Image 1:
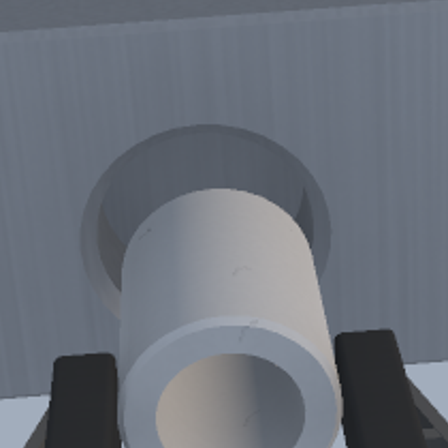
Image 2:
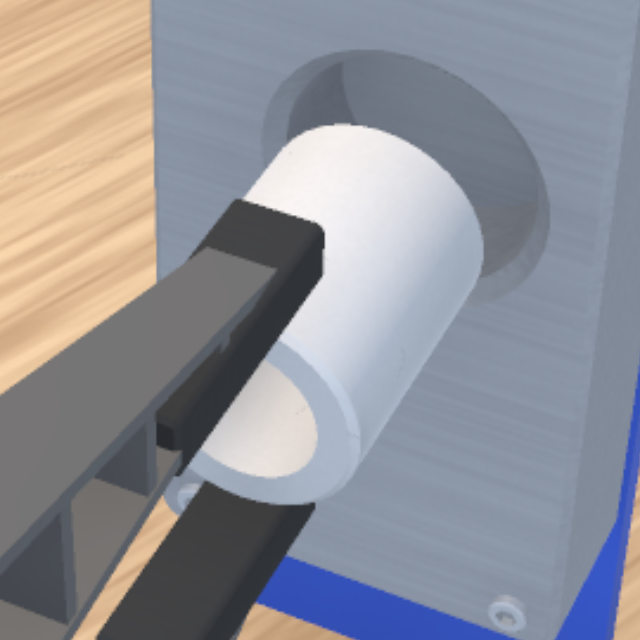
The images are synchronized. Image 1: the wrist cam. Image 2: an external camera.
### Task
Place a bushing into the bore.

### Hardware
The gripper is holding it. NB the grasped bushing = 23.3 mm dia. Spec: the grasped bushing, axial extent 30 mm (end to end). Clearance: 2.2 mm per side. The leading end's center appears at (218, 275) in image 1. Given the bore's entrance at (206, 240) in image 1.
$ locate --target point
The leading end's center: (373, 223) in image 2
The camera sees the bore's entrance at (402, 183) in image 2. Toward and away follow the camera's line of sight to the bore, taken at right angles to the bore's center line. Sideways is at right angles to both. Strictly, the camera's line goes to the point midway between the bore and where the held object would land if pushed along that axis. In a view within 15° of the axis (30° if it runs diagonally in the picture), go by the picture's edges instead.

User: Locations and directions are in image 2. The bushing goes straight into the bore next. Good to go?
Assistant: Yes. It's lined up and straight, so guide it straight in.
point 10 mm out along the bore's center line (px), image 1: (209, 279)
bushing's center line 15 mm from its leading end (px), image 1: (224, 341)
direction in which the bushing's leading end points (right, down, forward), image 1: [-0.08, -0.42, 0.90]
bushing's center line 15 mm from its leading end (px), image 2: (309, 314)
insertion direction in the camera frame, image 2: [0.44, -0.58, 0.68]
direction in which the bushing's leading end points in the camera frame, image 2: [0.44, -0.58, 0.69]
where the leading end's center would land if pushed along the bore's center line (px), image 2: (407, 176)
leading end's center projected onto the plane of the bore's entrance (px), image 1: (215, 243)
